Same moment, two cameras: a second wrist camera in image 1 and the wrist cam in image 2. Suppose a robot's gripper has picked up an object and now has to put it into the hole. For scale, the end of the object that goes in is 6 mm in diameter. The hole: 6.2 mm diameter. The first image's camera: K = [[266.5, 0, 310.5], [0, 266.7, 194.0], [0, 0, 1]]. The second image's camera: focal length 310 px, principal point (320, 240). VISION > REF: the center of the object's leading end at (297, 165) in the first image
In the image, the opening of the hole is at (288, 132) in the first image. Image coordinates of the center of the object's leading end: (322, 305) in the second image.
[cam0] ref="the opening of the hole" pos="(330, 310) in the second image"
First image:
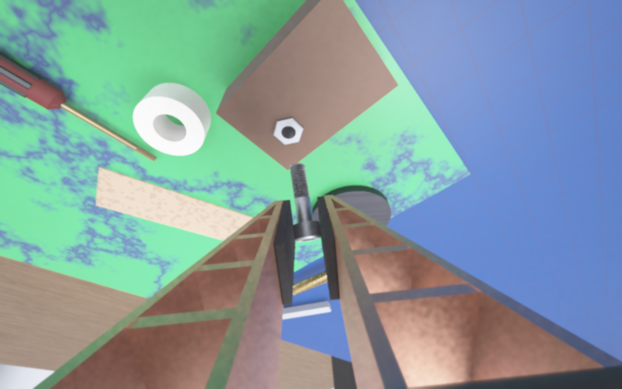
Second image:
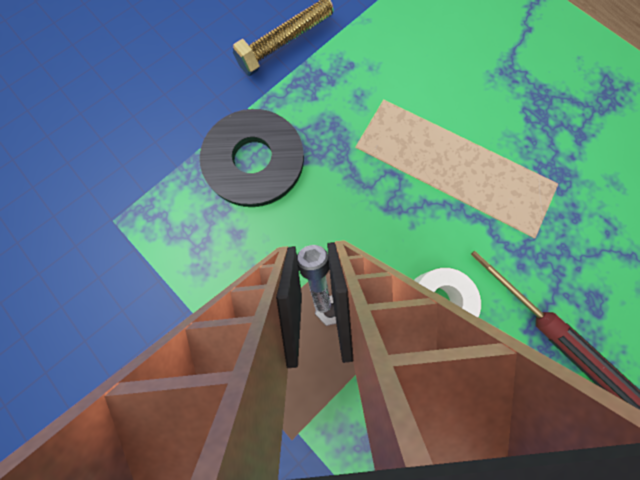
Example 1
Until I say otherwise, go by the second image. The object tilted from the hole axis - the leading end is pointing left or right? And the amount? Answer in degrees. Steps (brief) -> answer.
Leading end at (322, 305)
20 mm back along its center line: (315, 271)
If it were straight, that would be at (323, 304)
The difference has a component of 8.2 px left
At about 3.36 px/mm, that's 8.2 / 3.36 = 2.4 mm
Its tail end leans asin(2.4 / 20) = 7° that way, so its leading end points right
Answer: 7° right
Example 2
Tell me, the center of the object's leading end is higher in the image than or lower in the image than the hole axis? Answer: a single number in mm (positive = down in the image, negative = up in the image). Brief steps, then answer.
Leading end at (322, 305), hole at (330, 310)
Gap along the axis ≈ 20.7 mm
Pushed straight in, it lands at (322, 306)
Its miss has a component of 4.3 px up in the image
Scale that way ≈ 2.46 px/mm
Offset = 4.3 / 2.46 = 1.7 mm
Answer: -1.7
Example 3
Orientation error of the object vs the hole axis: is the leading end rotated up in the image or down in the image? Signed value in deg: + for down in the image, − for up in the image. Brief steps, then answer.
Leading end at (322, 305)
20 mm back along its center line: (315, 271)
If it were straight, that would be at (323, 304)
The difference has a component of 33.4 px up in the image
At about 3.39 px/mm, that's 33.4 / 3.39 = 9.9 mm
Its tail end leans asin(9.9 / 20) = 30° that way, so its leading end points down in the image
Answer: 30
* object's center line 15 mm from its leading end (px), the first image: (302, 204)
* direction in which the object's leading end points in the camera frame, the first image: [-0.15, -0.95, 0.27]
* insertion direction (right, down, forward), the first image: [-0.05, -0.69, 0.72]
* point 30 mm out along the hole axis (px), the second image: (333, 310)
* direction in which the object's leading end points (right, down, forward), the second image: [0.12, 0.67, 0.73]
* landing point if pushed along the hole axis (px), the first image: (296, 136)
